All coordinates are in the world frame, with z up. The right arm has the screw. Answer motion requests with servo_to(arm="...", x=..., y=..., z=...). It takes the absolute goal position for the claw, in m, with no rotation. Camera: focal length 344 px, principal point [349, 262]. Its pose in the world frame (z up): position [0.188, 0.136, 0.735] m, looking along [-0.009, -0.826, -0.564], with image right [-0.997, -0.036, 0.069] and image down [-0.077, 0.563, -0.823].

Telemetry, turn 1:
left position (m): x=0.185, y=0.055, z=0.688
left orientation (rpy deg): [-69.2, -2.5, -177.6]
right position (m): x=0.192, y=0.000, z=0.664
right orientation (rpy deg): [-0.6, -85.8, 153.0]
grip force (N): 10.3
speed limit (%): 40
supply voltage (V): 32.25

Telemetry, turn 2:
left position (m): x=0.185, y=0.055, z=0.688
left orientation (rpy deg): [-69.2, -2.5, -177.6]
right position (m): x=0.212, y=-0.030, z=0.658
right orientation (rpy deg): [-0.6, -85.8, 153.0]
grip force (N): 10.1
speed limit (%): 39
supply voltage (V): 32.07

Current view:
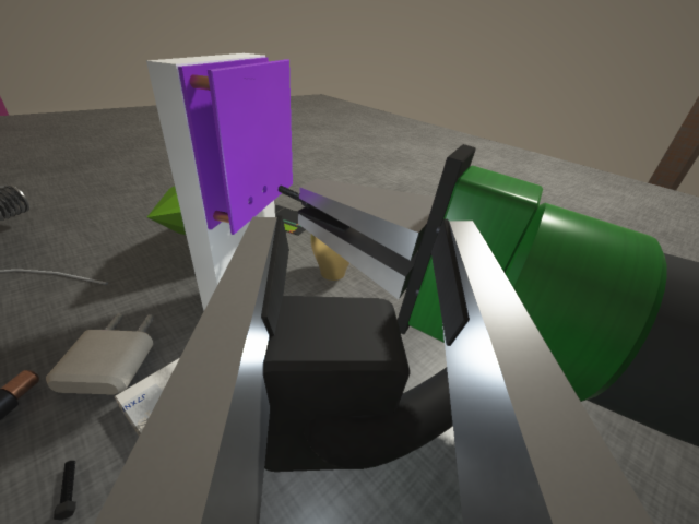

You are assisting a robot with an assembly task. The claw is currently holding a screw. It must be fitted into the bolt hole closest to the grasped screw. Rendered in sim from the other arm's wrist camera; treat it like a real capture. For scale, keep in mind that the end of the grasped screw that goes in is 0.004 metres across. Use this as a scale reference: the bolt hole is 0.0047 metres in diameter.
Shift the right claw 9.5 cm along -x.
servo_to(arm="right", x=0.117, y=-0.030, z=0.658)

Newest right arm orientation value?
[-0.6, -85.8, 153.0]
